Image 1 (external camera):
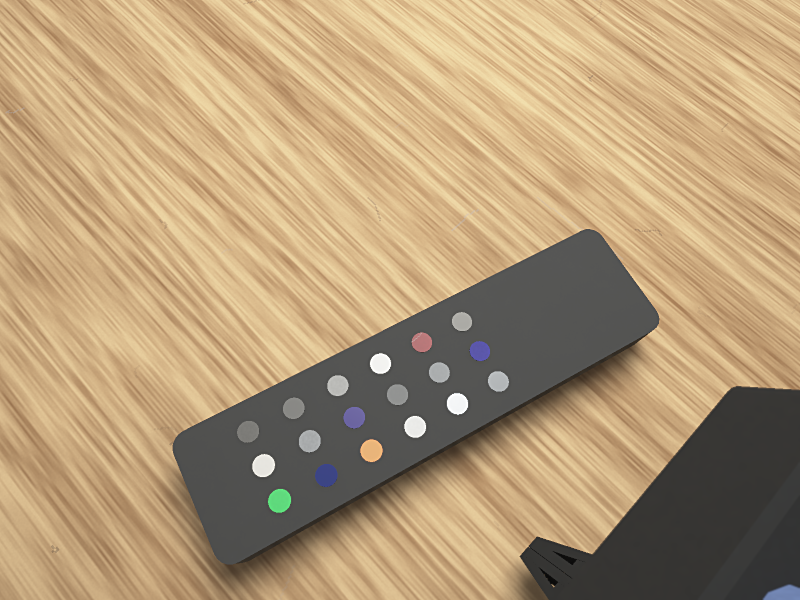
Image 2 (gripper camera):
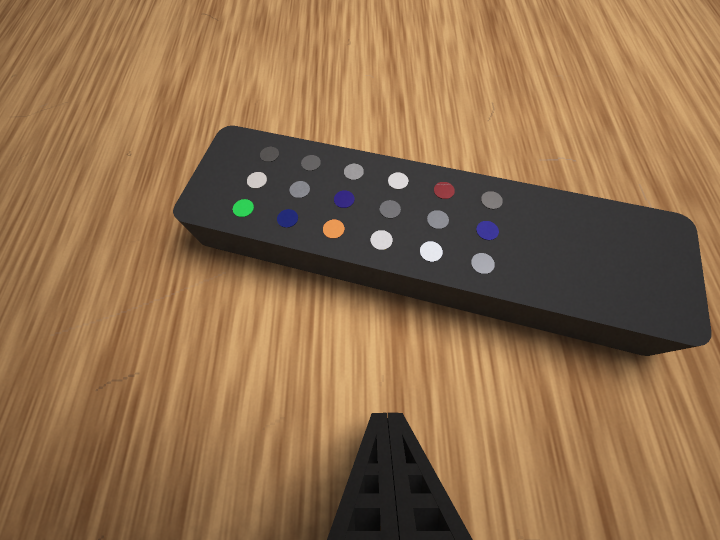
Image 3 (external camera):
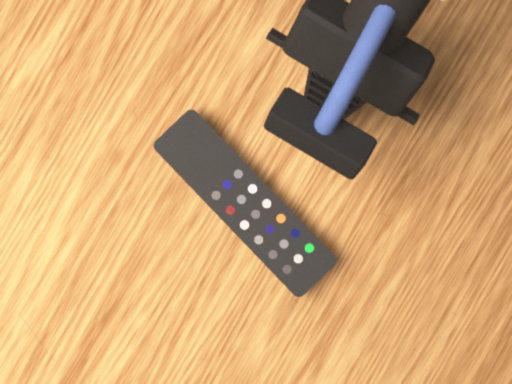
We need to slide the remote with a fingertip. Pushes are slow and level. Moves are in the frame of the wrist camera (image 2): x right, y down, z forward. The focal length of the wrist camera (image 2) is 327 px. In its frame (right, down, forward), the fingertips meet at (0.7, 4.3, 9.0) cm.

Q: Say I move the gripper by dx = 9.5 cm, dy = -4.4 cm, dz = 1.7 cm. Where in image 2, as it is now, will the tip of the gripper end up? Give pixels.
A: (674, 266)

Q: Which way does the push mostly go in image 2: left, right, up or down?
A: right

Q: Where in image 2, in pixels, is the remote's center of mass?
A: (421, 230)

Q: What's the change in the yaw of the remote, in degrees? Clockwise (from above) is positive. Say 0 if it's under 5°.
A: -16
